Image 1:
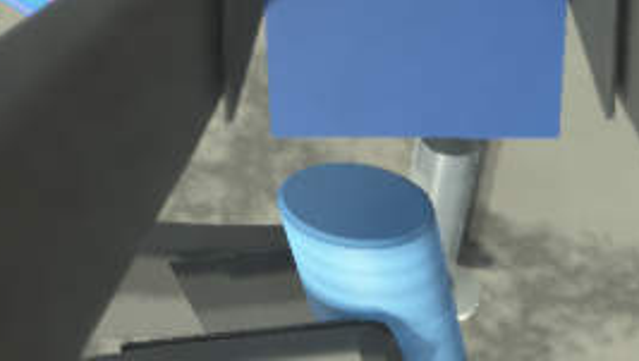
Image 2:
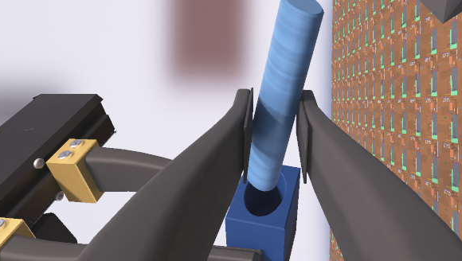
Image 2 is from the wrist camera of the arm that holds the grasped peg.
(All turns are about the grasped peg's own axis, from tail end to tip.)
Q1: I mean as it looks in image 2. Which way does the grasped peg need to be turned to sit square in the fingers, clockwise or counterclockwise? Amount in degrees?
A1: Clockwise, 11 deg
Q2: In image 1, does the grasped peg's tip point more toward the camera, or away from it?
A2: Toward
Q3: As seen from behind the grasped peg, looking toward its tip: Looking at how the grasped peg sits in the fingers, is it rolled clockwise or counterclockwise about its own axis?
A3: Counterclockwise
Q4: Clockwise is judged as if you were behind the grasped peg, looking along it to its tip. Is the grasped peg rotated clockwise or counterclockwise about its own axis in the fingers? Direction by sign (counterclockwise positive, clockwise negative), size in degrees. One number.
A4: 11
